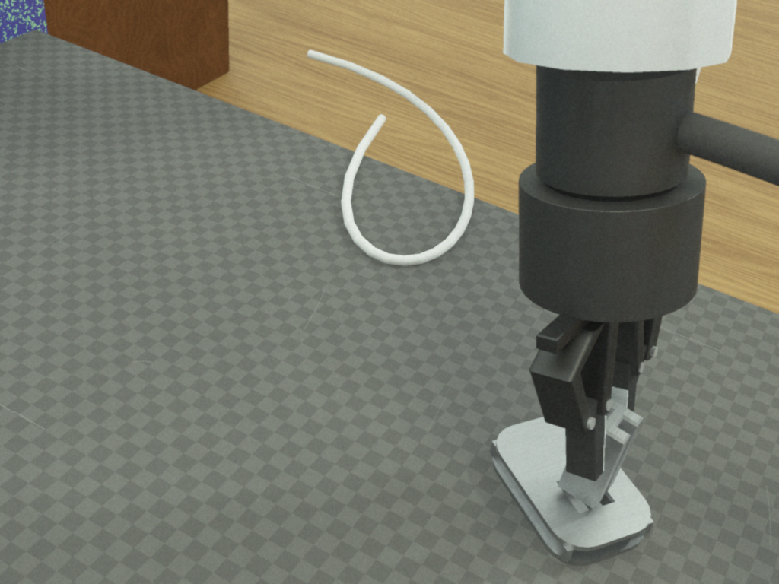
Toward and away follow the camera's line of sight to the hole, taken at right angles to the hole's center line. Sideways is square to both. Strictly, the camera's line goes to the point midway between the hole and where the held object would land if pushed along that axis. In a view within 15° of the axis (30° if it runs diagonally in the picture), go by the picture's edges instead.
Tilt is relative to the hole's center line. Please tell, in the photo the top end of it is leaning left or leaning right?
right

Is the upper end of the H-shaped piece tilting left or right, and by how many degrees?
Right, 3 degrees

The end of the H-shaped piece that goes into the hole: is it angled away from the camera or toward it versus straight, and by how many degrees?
Away from the camera, 4°

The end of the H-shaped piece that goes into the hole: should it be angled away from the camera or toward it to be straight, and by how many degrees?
Toward the camera, 4°

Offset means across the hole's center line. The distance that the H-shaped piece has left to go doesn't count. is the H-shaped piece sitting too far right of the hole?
no

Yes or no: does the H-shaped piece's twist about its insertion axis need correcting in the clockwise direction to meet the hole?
Yes
